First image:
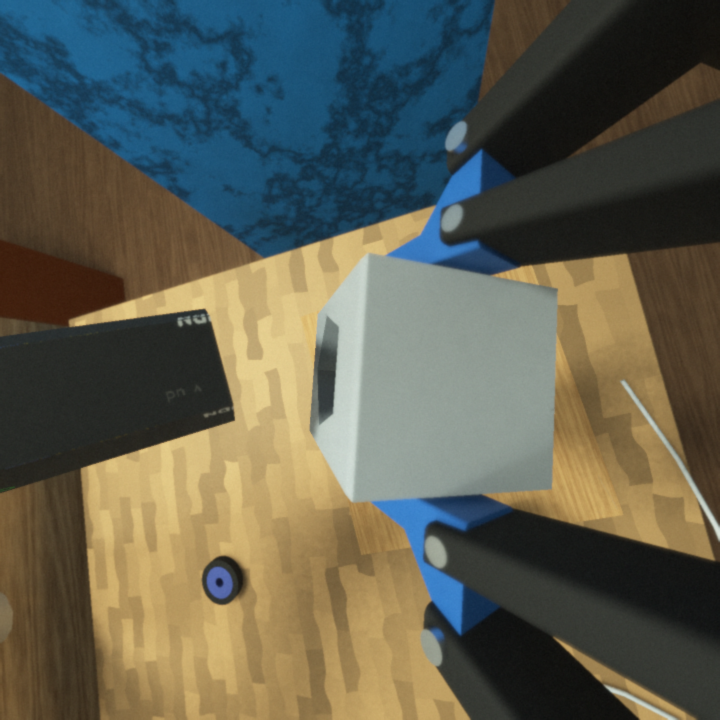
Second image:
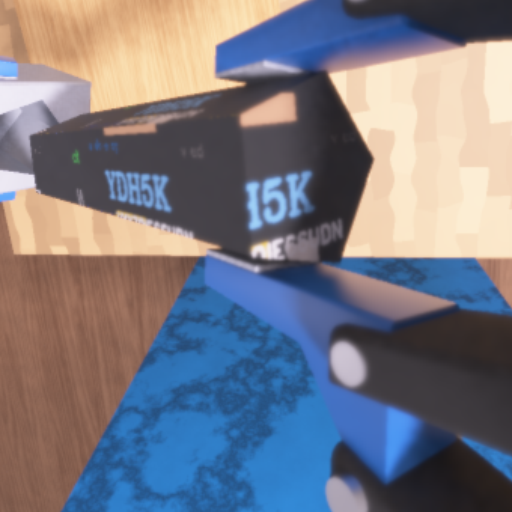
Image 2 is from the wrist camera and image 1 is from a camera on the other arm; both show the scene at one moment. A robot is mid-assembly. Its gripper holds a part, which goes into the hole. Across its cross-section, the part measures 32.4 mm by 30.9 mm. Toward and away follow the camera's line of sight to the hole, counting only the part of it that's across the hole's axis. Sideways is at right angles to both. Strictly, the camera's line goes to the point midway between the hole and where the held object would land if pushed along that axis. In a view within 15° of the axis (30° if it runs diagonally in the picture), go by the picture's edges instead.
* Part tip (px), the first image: (220, 363)
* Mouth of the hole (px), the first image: (326, 369)
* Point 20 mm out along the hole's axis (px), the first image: (249, 364)
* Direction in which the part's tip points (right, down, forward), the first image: [0.86, -0.23, 0.45]
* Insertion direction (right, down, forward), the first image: [0.96, 0.08, 0.28]
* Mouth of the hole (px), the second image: (28, 139)
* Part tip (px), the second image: (72, 159)
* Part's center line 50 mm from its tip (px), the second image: (132, 162)
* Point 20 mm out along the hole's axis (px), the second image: (52, 154)
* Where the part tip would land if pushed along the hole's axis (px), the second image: (37, 138)
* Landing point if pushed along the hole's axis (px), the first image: (323, 370)

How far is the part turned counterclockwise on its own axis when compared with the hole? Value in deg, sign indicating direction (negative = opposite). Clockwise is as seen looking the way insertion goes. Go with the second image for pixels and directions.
1

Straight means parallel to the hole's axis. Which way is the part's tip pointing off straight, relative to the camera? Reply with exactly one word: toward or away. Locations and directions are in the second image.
away

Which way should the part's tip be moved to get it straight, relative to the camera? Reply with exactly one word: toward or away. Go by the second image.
toward

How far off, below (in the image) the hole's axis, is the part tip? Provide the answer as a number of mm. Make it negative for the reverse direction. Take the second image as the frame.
-2

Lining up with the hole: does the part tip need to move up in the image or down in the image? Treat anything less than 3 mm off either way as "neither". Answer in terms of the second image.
neither

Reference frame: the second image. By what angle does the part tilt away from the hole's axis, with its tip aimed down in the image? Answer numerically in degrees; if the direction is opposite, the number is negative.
8

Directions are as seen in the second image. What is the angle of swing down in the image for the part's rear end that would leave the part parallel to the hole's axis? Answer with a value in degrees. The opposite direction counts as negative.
8

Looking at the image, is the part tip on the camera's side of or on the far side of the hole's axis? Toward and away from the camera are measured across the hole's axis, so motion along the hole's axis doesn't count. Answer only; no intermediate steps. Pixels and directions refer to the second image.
Far side

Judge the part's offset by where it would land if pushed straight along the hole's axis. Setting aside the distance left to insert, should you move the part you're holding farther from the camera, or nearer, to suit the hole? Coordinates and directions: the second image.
Nearer

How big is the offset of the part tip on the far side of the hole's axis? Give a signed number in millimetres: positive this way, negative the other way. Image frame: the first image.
4
